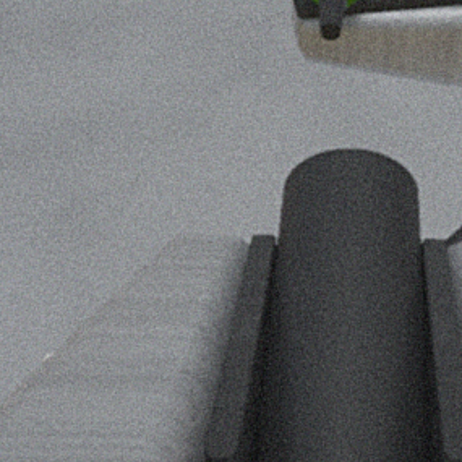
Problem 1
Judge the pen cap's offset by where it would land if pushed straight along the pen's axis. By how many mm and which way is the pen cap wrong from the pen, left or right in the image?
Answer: 3.0 mm right
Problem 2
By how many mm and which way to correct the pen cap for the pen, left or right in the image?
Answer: 3.0 mm left
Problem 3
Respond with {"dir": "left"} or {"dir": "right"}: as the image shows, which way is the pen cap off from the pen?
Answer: {"dir": "right"}
